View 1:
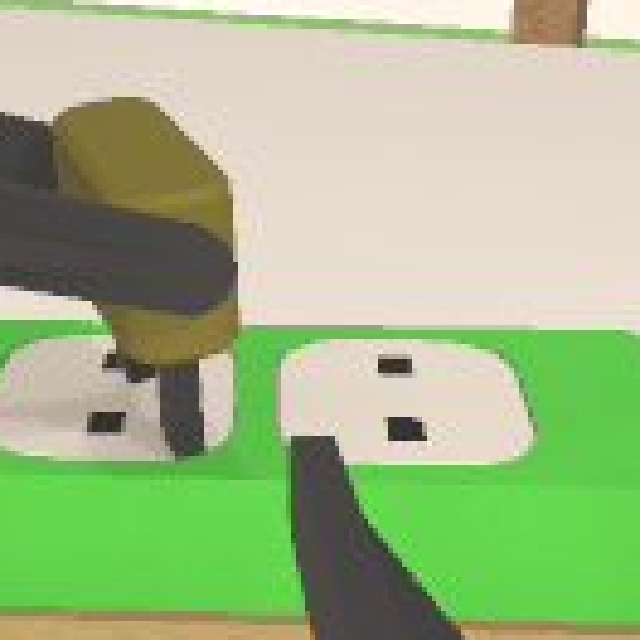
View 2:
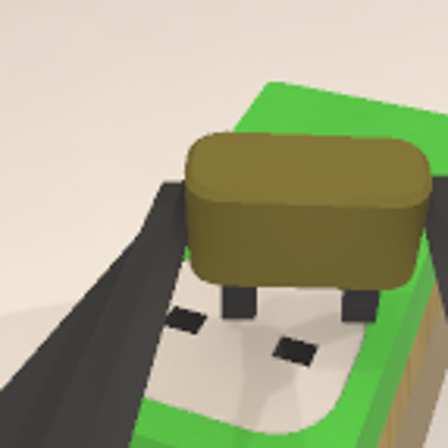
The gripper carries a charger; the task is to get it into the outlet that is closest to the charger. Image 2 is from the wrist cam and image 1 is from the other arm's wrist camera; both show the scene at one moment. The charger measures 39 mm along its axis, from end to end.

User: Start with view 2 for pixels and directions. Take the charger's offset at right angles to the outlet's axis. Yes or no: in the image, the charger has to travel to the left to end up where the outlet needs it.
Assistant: Yes
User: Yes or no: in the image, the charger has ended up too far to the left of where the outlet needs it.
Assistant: No
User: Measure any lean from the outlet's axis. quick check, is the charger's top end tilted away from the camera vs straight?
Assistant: no
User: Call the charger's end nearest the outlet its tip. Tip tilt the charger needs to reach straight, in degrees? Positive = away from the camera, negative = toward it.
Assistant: -6°
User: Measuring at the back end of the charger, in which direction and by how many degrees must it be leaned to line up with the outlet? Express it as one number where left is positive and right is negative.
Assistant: +4°
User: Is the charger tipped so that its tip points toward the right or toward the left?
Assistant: Its tip points toward the left.
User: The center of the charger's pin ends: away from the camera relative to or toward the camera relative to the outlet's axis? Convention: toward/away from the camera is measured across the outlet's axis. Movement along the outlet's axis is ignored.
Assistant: Away
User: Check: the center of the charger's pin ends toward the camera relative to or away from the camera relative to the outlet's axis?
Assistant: Away
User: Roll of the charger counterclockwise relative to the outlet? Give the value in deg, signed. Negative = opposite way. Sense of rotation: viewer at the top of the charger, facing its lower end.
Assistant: 21
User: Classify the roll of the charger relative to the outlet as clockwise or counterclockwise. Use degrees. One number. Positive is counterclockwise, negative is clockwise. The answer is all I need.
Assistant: 21
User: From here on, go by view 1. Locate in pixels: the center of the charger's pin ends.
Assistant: (159, 409)
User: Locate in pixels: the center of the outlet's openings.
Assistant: (113, 390)
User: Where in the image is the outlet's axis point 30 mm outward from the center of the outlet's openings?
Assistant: (109, 188)
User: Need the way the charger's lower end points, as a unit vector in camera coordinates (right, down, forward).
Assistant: [0.08, 0.88, 0.47]
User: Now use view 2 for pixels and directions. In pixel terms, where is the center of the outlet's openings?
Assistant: (239, 335)
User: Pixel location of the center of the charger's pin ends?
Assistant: (298, 314)
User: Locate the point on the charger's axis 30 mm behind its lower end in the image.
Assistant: (306, 202)
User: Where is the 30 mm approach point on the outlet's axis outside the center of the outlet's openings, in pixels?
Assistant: (226, 212)
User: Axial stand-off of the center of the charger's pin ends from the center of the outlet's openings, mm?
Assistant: 1.3 mm
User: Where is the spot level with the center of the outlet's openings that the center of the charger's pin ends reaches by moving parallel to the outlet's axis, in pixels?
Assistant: (299, 318)
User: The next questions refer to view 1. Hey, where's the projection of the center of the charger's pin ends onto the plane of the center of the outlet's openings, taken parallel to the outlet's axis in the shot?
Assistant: (159, 417)
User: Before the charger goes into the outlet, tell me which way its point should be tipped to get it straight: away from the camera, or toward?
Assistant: Toward
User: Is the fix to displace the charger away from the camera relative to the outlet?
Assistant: Yes
